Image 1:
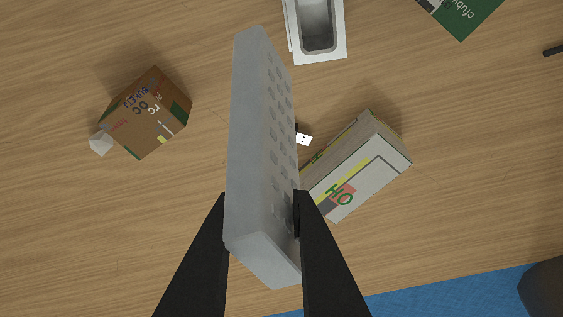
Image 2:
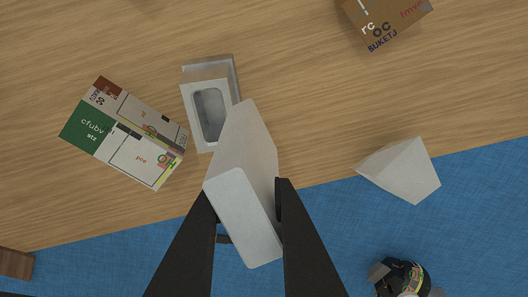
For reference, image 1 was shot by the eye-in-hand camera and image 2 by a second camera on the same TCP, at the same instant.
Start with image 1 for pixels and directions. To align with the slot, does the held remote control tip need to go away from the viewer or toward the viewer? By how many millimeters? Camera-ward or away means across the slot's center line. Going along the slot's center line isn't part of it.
toward, 6 mm
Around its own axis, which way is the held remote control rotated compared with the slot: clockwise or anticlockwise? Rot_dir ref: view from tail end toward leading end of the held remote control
anticlockwise
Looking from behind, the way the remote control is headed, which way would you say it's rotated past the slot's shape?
Counterclockwise.
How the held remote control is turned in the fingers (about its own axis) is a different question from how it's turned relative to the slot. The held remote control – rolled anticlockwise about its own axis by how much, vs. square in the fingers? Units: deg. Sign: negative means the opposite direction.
+25
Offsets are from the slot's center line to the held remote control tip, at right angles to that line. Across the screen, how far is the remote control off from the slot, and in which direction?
29 mm to the left
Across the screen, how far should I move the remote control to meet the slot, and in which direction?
29 mm to the right
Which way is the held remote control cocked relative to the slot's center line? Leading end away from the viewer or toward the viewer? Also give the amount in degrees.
toward, 14°
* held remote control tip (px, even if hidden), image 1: (263, 57)
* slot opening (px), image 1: (316, 17)
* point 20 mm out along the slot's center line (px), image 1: (319, 29)
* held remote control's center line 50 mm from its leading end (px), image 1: (264, 128)
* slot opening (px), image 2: (211, 117)
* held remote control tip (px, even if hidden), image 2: (253, 130)
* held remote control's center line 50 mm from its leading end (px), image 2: (250, 158)
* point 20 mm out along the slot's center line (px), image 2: (208, 133)
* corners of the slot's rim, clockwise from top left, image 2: (191, 93), (218, 89), (230, 141), (204, 144)
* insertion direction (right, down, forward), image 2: [-0.01, -0.53, 0.85]
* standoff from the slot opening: 33 mm
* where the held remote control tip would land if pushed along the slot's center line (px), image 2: (253, 104)
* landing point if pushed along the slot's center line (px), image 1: (264, 34)
